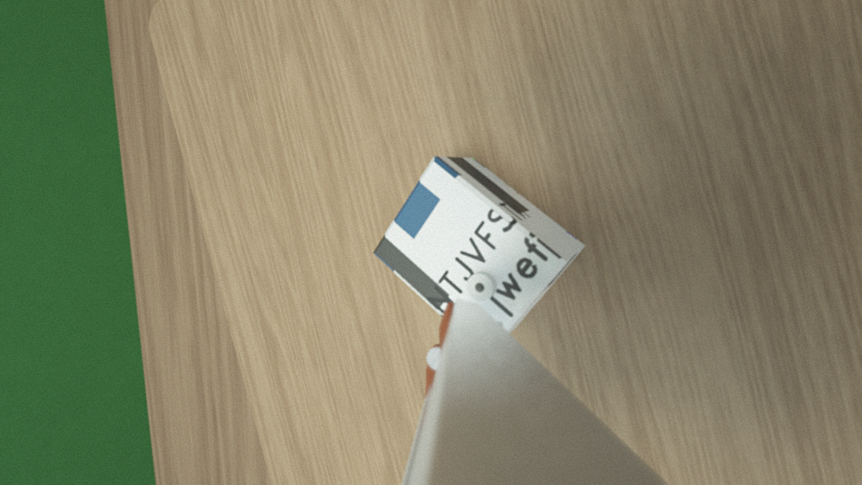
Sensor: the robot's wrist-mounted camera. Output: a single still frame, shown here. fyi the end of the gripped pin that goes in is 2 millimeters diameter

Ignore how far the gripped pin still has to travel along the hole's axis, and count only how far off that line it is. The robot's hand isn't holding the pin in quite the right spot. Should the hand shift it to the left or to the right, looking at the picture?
It should shift it to the left.
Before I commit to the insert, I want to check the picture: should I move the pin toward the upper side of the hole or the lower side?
Move it toward the upper side in the picture.
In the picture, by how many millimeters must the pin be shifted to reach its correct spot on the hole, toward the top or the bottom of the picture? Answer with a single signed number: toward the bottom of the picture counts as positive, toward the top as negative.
-8.6 mm
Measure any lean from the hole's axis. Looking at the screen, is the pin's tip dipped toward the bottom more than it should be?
Yes
